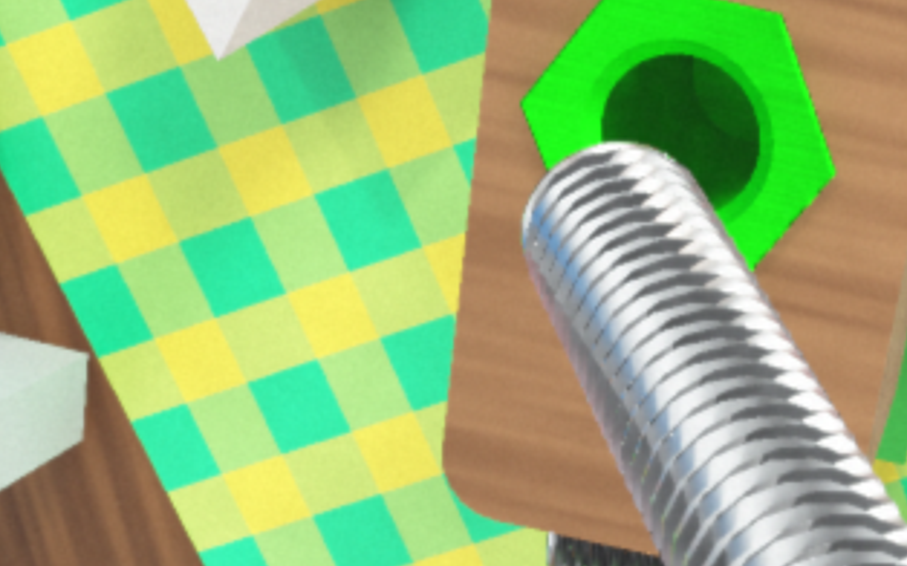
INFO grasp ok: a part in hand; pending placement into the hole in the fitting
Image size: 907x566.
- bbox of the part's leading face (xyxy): [525, 144, 696, 302]
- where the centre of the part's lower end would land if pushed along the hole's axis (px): (694, 155)
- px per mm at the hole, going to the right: 7.9
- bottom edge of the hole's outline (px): (682, 220)
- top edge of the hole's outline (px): (672, 55)
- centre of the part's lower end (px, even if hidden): (612, 225)
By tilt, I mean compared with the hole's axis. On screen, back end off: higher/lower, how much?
Lower, 18°
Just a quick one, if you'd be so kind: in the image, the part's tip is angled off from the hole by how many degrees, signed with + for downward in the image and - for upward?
-18°
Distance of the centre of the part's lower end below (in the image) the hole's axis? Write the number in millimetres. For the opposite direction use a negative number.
2.0
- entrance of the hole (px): (677, 139)
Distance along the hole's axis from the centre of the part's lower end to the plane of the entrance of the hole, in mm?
Unclear from nearly end-on: probably 44 to 71 mm. A look from the side would help.
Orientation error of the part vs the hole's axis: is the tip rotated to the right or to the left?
left
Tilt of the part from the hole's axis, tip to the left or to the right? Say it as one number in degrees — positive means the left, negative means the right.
25
